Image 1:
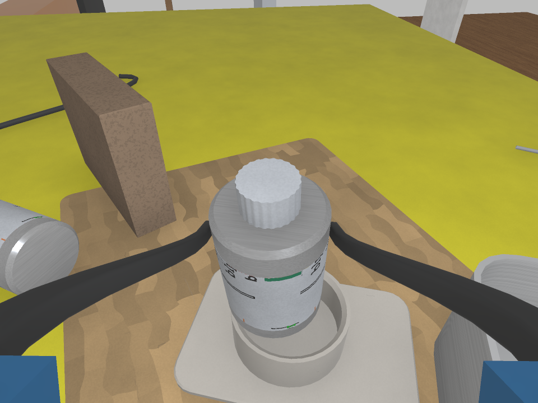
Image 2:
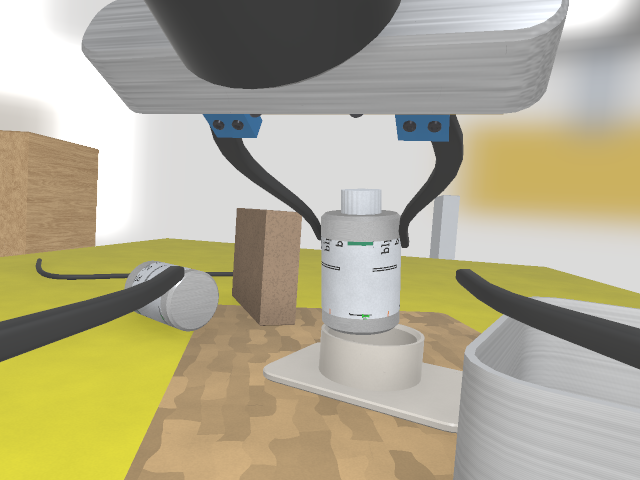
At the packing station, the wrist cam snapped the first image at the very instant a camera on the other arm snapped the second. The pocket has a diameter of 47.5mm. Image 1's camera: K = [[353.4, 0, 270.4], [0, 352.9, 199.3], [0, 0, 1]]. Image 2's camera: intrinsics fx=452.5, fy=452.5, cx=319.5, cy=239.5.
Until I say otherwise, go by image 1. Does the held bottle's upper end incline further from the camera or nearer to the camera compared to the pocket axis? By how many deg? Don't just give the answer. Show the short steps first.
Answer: If it were straight, the held bottle would be seen about 36° from end-on
It's seen about 29° from end-on
Its upper end leans 36 - 29 = 7° nearer to the camera, so its bottom points further from the camera
Answer: 7° nearer
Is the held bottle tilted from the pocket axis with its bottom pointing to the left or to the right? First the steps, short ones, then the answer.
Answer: Bottom at (274, 295)
50 mm back along its center line: (270, 224)
If it were straight, that would be at (276, 212)
The difference has a component of 4.7 px to the left
At about 2.73 px/mm, that's 4.7 / 2.73 = 1.7 mm
Its upper end leans asin(1.7 / 50) = 2° that way, so its bottom points to the right
Answer: Right
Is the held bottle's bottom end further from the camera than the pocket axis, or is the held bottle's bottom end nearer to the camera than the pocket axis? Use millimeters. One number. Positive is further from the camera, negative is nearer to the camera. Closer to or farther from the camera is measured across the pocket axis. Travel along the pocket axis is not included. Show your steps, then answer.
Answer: Image 1: bottom at (274, 295), pocket at (290, 304)
Image 2: bottom at (360, 322), pocket at (372, 331)
Let g be the gap along the axis, d the offset away from image 1's camera, and s the offset to the right in image 1
s ≈ -7.6 mm
In image 1 it looks 3.5 mm out along the axis: 0.57 g + 0.82 d + 0.03 s = 3.5
In image 2 it looks 4.2 mm out along the axis: 0.97 g + 0.24 d - 0.06 s = 4.2
Solving: g = 3.3 mm, d = 2.3 mm
Answer: 2.3
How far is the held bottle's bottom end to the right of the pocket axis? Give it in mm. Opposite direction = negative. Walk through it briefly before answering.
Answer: Bottom at (274, 295), pocket at (290, 304)
Gap along the axis ≈ 3.3 mm
Pushed straight in, it lands at (274, 299)
Its miss has a component of 16.3 px to the left
Scale that way ≈ 2.16 px/mm
Offset = 16.3 / 2.16 = 7.5 mm
Answer: -7.5
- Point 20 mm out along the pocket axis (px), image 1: (292, 276)
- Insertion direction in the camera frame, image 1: [-0.01, 0.78, 0.62]
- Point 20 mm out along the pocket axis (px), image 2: (375, 294)
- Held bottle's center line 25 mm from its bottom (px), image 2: (360, 277)
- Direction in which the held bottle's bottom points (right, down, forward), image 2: [0.01, 0.99, 0.16]
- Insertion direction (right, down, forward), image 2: [-0.07, 1.00, 0.06]
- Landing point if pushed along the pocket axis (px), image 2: (359, 328)
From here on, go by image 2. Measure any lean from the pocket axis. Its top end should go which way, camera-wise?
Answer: Away from the camera.
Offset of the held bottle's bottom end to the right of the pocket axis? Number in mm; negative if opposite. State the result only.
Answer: -6.8
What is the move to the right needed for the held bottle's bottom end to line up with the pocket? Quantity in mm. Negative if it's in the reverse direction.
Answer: 6.8
